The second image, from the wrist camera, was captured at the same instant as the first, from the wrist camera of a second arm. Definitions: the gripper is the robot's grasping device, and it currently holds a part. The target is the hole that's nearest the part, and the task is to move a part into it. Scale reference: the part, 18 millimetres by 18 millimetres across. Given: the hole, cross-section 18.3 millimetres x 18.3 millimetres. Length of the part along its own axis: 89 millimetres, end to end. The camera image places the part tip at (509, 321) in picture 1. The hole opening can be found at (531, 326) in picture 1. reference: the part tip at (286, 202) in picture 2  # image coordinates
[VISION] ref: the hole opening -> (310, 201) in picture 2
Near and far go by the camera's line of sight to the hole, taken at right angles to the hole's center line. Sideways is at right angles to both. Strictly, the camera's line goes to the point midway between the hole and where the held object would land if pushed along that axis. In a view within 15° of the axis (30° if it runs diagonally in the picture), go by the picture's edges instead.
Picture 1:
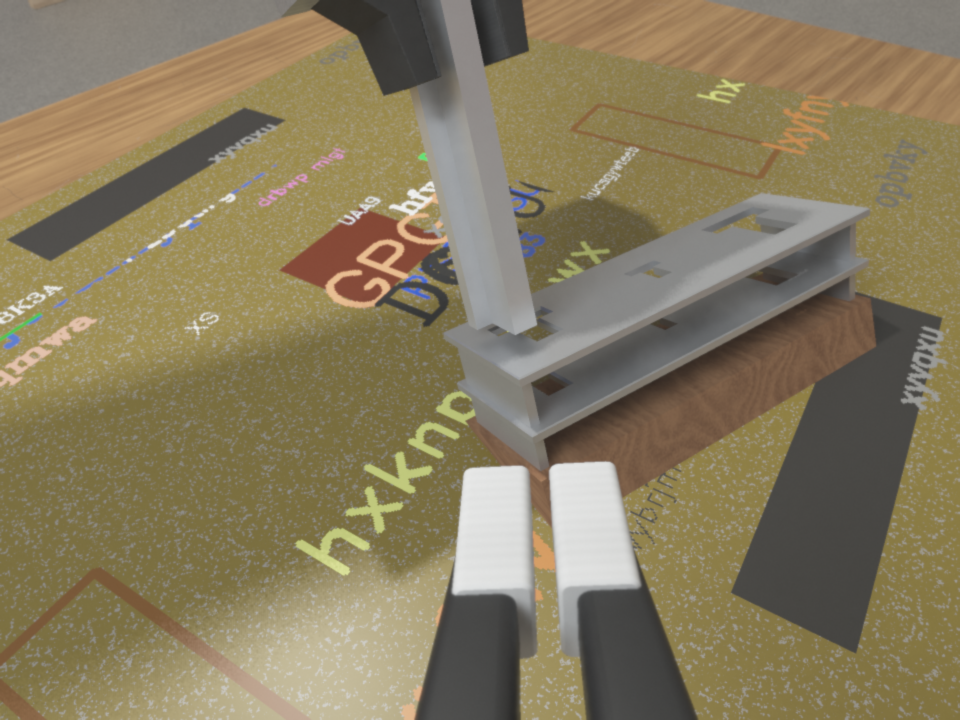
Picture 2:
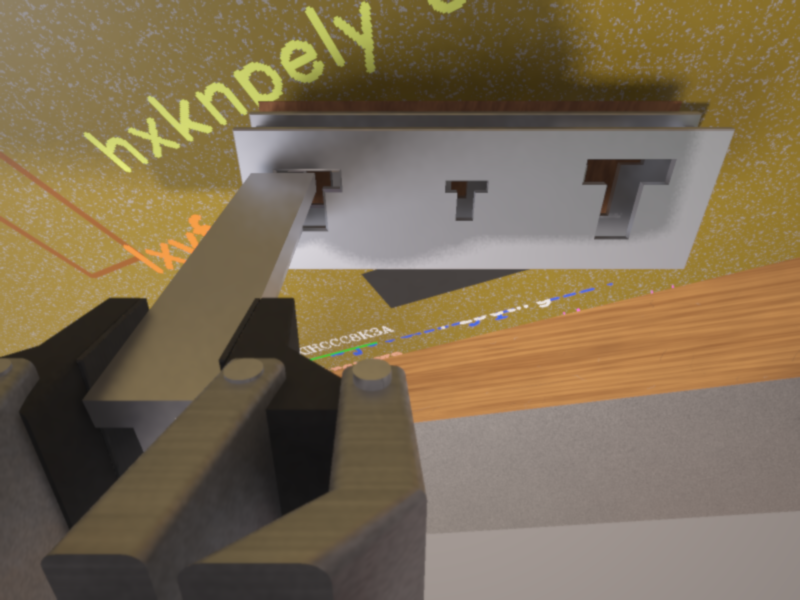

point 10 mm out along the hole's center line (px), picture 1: (525, 295)
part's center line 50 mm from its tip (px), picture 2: (241, 295)
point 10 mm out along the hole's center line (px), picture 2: (304, 214)
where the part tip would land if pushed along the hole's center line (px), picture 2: (289, 197)
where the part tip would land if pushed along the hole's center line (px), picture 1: (512, 333)
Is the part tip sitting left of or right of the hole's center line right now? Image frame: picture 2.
left
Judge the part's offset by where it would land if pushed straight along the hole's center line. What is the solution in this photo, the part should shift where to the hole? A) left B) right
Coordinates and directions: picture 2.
B
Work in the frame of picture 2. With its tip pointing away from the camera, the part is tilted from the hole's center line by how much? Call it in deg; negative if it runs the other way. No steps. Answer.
0
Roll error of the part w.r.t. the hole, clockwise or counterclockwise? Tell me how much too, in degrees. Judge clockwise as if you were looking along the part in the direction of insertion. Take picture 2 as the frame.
0 degrees
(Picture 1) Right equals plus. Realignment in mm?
6 mm
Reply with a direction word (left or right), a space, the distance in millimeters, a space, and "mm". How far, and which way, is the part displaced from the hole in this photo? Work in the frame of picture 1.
left 6 mm
